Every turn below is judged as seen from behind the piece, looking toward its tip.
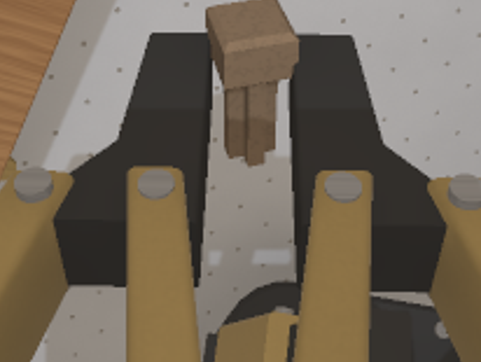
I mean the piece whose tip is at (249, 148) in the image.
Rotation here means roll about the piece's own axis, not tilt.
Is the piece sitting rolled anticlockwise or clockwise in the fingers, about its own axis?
anticlockwise
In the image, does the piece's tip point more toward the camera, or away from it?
away
